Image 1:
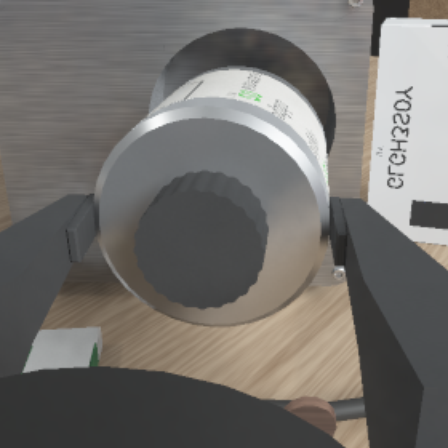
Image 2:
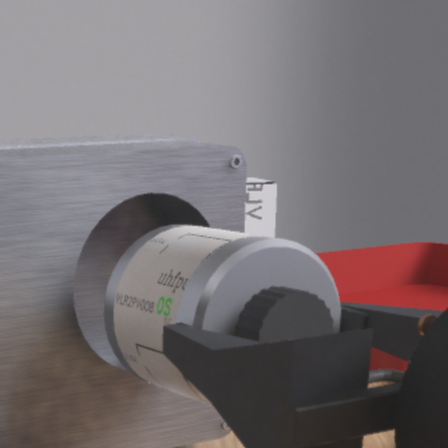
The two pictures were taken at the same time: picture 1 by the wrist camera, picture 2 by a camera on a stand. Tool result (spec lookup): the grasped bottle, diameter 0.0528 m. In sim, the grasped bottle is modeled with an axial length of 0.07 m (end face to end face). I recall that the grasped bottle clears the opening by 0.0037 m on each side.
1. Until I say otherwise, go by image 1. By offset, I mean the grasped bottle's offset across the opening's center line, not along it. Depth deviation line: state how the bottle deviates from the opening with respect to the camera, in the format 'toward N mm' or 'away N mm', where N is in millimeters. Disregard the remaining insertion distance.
away 5 mm

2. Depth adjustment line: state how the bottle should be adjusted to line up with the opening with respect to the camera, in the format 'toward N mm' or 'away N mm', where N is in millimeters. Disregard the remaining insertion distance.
toward 5 mm

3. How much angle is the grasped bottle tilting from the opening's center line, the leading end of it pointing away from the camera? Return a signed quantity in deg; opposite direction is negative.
1.3

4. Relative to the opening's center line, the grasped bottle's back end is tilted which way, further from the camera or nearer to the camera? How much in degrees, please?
nearer, 1.3°

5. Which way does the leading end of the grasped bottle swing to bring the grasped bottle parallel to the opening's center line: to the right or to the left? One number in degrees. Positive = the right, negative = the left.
-4.0
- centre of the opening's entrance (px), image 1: [242, 124]
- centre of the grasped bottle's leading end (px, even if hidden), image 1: [239, 152]
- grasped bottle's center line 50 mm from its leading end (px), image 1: [213, 214]
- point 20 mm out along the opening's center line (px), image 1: [238, 143]
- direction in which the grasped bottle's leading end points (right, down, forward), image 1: [0.09, -0.36, 0.93]
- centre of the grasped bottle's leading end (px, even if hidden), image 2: [171, 305]
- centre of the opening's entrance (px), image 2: [150, 283]
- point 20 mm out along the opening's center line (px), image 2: [183, 292]
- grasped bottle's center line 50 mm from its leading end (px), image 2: [257, 327]
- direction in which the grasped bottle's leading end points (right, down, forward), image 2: [-0.44, -0.26, 0.86]
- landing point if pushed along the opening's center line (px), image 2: [149, 299]
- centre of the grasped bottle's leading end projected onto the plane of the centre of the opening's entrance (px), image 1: [241, 139]

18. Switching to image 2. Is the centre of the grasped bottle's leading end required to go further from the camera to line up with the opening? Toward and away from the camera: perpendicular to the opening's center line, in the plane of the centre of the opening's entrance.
no
